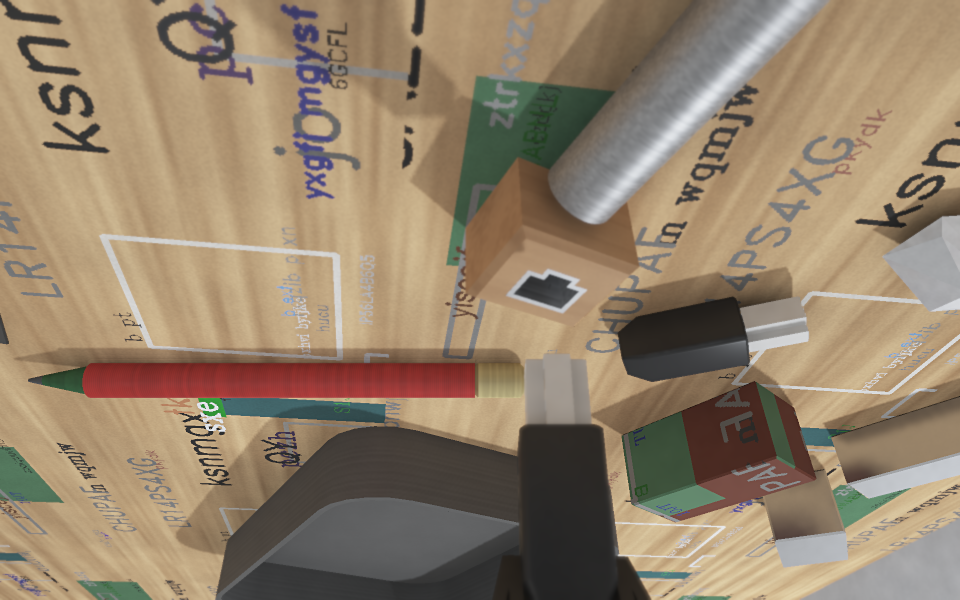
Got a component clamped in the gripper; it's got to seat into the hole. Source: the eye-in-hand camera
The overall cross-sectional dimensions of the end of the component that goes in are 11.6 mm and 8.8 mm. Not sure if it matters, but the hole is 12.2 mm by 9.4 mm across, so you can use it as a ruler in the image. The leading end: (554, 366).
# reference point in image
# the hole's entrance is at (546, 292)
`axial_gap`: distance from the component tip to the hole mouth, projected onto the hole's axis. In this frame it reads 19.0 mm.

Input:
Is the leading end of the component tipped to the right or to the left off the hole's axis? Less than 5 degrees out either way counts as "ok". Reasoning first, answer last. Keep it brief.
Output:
Leading end at (554, 366)
30 mm back along its center line: (563, 520)
If it were straight, that would be at (567, 518)
The difference has a component of 4.8 px to the left
At about 5.88 px/mm, that's 4.8 / 5.88 = 0.8 mm
Its back end leans asin(0.8 / 30) = 2° that way, so its leading end points to the right
=> ok

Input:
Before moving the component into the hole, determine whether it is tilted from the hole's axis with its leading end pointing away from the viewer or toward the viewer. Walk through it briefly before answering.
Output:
Leading end at (554, 366)
30 mm back along its center line: (563, 520)
If it were straight, that would be at (567, 518)
The difference has a component of 2.5 px away from the viewer
At about 2.02 px/mm, that's 2.5 / 2.02 = 1.2 mm
Its back end leans asin(1.2 / 30) = 2° that way, so its leading end points toward the viewer
=> toward

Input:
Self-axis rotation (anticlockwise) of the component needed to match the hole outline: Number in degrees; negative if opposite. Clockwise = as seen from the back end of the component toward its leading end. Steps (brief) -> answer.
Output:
Across its leading end, its midline runs from (524, 366) to (584, 366)
Matched to the hole, that would run from (529, 359) to (579, 373)
So it's rolled about 28° anticlockwise
=> -28

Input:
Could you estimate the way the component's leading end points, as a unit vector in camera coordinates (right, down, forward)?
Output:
[0.01, -0.83, 0.56]

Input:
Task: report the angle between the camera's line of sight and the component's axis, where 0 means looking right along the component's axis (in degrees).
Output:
61 degrees

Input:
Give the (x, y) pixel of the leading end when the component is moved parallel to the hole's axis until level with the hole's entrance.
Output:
(547, 290)

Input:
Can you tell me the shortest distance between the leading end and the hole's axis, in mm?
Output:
0.9 mm
